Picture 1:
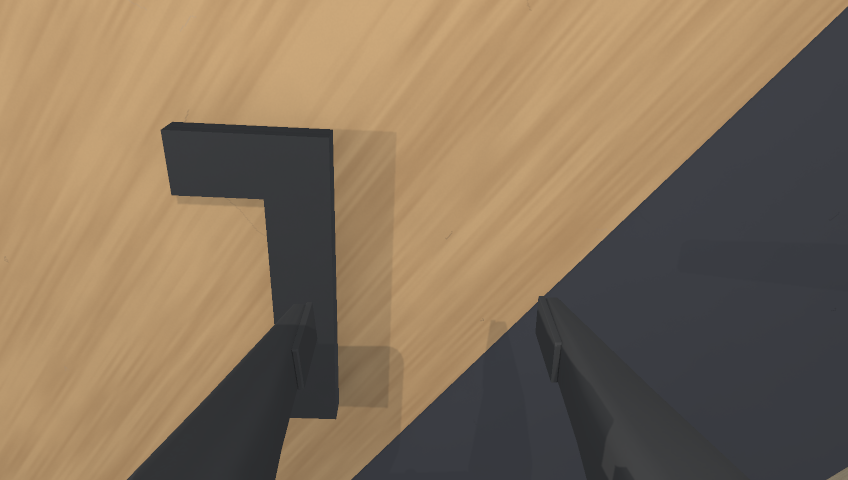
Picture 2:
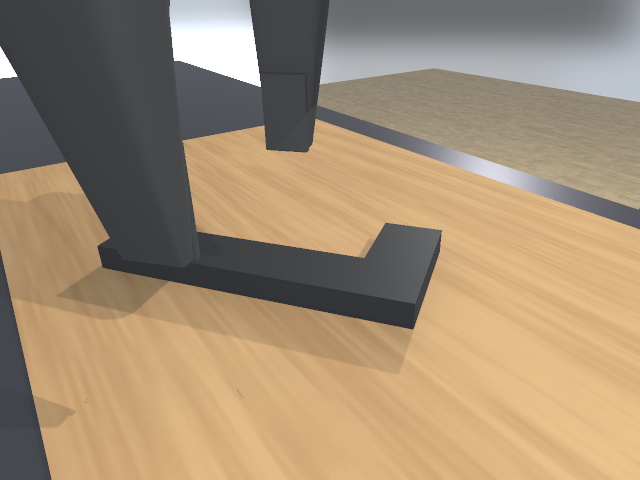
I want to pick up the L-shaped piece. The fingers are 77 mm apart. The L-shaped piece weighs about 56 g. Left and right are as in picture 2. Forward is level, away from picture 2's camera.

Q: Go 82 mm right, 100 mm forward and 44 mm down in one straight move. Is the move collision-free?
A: Yes
